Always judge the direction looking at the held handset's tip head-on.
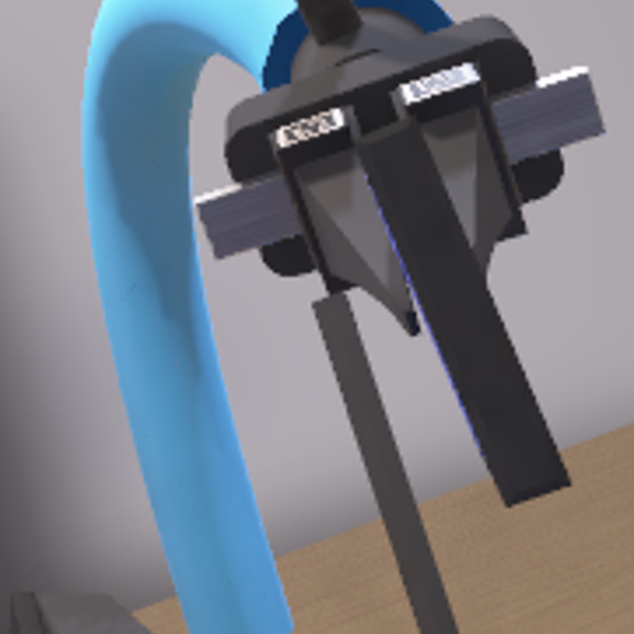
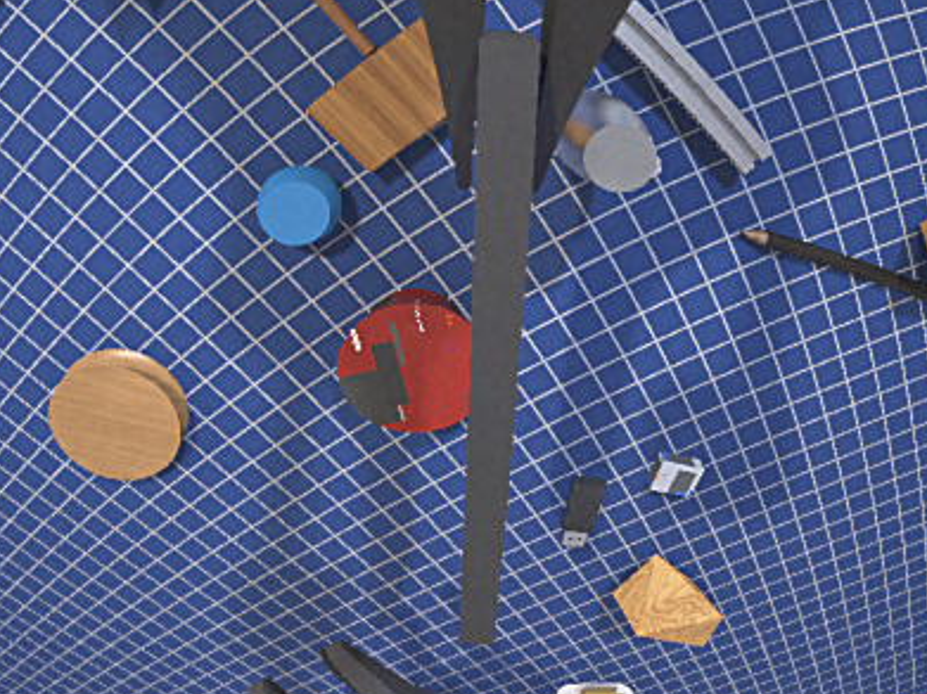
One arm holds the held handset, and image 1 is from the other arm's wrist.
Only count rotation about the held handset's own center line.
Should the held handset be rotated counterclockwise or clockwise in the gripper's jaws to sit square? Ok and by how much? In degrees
Clockwise, 4°

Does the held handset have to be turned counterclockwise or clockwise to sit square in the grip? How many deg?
Clockwise, 4°
